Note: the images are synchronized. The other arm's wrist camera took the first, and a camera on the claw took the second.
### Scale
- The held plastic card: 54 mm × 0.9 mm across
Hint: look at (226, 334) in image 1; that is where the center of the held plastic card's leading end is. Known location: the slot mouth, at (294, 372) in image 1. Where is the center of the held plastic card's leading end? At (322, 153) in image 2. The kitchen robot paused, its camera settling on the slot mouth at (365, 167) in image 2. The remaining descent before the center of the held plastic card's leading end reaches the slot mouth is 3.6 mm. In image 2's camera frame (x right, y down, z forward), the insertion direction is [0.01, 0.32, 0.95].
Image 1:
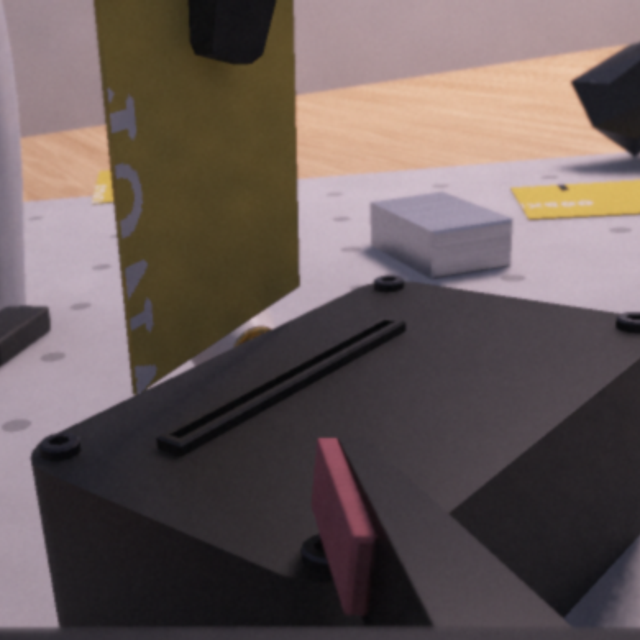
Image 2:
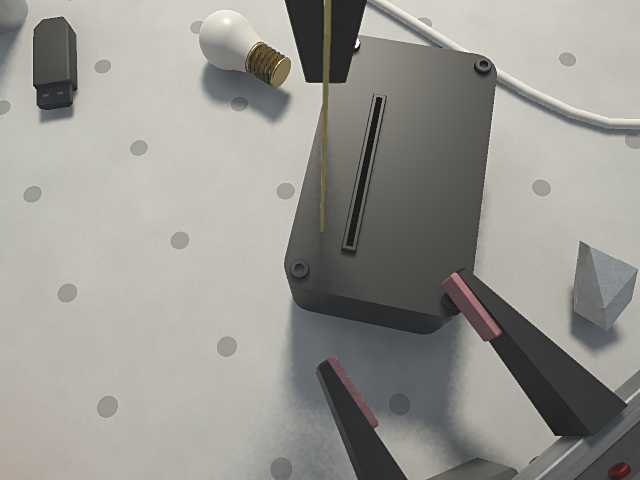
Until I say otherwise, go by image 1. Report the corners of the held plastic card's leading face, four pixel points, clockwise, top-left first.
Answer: (137, 391), (292, 289), (296, 289), (142, 392)
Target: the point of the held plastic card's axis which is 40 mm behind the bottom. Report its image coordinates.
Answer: (212, 88)
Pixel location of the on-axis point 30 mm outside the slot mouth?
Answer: (285, 184)
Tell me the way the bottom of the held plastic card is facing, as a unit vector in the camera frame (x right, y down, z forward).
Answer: [0.09, 0.91, 0.40]
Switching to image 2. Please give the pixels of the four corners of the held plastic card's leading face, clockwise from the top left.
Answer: (322, 86), (325, 86), (323, 227), (320, 227)
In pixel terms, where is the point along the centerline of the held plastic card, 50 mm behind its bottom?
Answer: (325, 48)
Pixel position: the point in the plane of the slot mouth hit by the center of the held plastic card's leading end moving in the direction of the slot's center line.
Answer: (323, 159)
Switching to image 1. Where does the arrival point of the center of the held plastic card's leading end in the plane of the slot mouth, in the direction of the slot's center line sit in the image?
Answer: (227, 354)
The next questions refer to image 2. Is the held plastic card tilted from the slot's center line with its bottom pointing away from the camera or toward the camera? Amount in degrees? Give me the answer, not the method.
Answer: 0 degrees
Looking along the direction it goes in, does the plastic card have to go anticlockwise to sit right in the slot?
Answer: No
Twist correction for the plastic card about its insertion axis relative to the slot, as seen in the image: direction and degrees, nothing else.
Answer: clockwise 11°
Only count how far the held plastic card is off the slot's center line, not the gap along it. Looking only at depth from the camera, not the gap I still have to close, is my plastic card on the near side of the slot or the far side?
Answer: It's on the far side.
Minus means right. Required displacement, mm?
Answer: -14.1 mm
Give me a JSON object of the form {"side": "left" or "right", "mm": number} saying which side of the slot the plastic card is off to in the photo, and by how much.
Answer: {"side": "left", "mm": 14.1}
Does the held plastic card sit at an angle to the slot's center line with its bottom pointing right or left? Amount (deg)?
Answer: left, 1 degree
